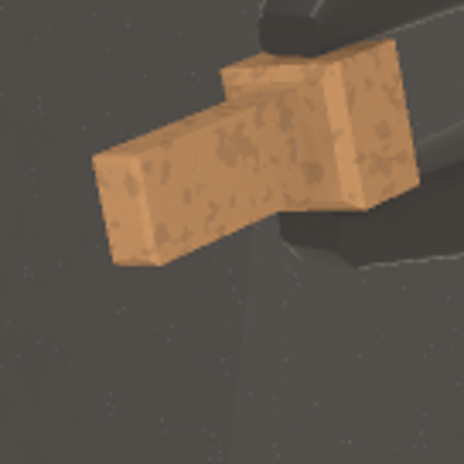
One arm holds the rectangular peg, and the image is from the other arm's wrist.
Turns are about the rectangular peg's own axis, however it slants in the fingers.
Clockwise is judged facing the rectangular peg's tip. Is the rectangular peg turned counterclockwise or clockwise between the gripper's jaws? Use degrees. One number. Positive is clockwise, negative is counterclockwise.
-6
